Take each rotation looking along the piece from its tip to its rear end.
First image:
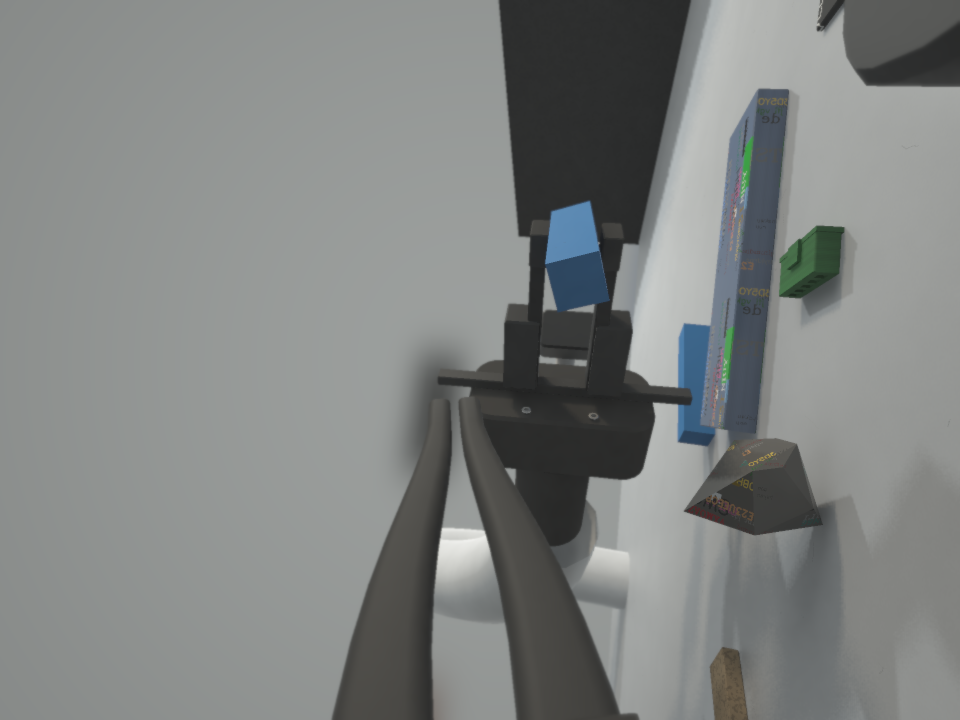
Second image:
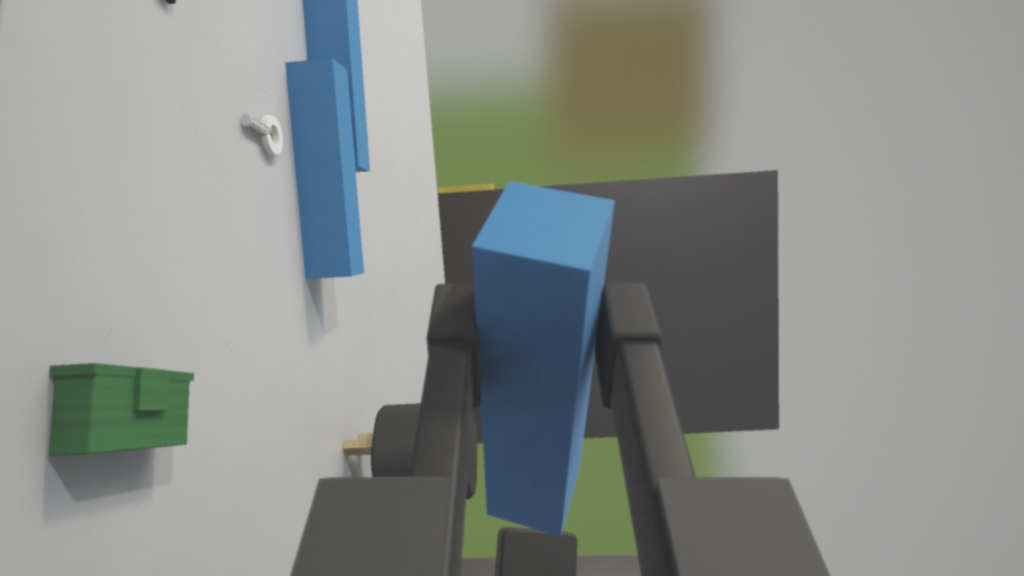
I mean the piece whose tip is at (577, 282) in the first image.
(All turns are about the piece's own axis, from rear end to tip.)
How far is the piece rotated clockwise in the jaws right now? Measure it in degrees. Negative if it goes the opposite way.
-18

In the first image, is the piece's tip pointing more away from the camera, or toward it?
toward

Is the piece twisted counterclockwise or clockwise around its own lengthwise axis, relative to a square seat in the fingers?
counterclockwise
